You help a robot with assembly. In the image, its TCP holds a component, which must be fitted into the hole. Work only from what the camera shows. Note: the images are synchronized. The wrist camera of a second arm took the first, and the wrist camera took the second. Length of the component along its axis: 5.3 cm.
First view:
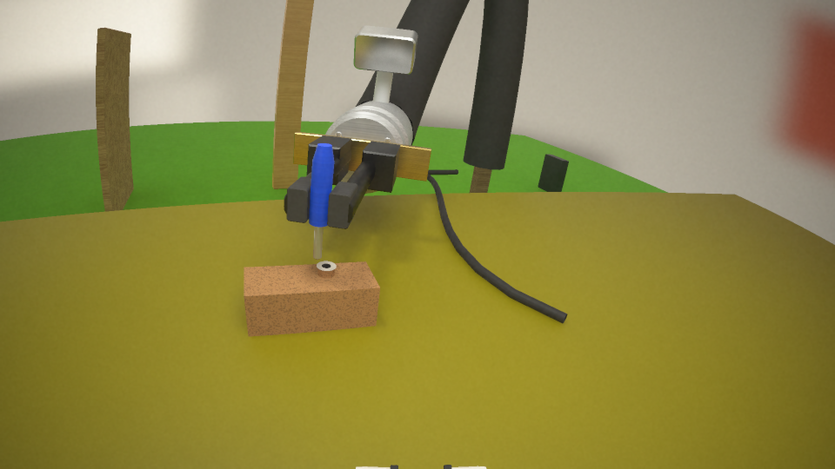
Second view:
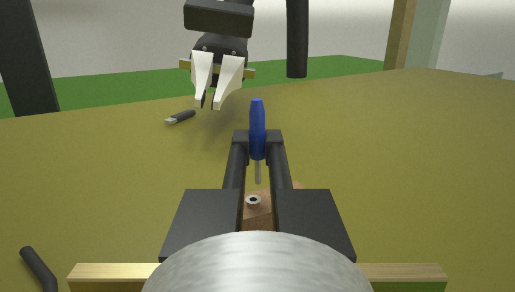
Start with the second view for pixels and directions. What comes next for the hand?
Move the component 3.1 mm to the left and 6.5 mm toward the viewer. Then push it straight in.
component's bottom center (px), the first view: (317, 258)
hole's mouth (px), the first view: (326, 265)
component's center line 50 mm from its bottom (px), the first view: (324, 152)
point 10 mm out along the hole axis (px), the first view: (327, 247)
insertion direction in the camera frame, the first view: [-0.14, 0.91, 0.40]
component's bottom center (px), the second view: (258, 183)
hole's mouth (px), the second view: (253, 199)
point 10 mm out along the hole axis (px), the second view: (253, 185)
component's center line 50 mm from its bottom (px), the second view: (256, 105)
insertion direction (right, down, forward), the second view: [0.00, 0.92, 0.40]
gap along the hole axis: 7.2 mm
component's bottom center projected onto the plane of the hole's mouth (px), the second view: (258, 193)
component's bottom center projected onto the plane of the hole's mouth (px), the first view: (316, 271)
